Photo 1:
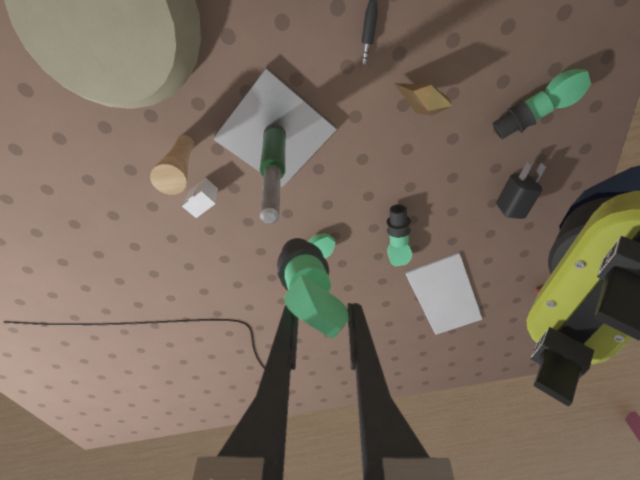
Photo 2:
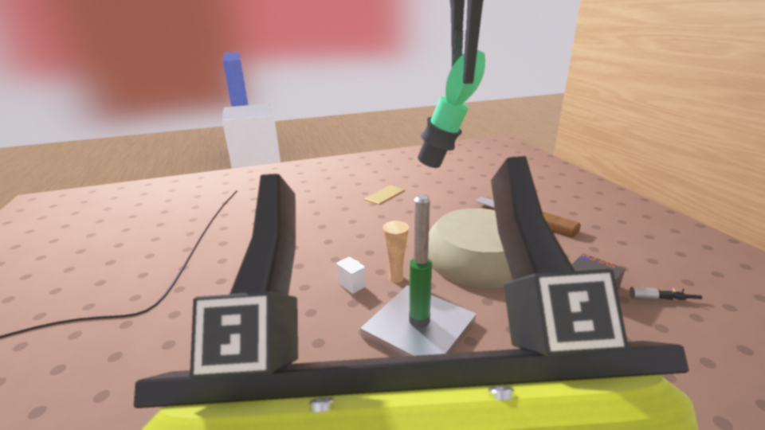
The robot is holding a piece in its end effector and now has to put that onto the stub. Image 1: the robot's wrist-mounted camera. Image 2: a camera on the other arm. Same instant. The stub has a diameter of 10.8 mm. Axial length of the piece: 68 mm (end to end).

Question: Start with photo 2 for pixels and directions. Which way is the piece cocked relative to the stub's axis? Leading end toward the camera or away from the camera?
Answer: away
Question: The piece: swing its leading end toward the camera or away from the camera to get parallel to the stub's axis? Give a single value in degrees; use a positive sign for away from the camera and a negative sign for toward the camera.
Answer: -4
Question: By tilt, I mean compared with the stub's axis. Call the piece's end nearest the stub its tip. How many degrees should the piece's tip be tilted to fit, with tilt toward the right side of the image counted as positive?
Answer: 20°
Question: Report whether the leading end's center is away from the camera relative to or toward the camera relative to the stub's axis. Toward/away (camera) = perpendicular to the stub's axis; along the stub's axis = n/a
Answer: toward
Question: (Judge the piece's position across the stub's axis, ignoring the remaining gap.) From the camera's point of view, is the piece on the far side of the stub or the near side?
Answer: The near side
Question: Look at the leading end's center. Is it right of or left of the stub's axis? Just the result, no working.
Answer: right
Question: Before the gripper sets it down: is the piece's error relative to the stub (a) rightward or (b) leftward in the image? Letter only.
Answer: a
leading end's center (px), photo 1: (296, 252)
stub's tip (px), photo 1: (269, 218)
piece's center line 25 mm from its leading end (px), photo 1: (304, 273)
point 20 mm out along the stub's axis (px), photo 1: (268, 241)
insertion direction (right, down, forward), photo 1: [-0.06, -0.64, 0.77]
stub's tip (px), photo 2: (422, 197)
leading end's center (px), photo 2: (428, 161)
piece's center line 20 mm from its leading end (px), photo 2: (441, 132)
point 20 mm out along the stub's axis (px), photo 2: (423, 169)
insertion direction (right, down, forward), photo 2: [0.02, 0.89, 0.46]
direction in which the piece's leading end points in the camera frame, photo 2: [-0.32, 0.79, 0.52]
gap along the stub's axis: 30.5 mm
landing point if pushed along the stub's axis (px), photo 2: (427, 206)
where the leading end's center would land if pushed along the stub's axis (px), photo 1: (295, 216)
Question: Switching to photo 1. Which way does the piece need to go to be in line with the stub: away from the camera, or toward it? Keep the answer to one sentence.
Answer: It needs to go away from the camera.
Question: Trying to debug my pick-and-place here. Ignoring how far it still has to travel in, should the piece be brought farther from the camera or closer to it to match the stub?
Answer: Farther
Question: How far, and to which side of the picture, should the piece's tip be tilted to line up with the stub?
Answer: 6° to the right
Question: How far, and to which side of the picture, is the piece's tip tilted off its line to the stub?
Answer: 6° to the left
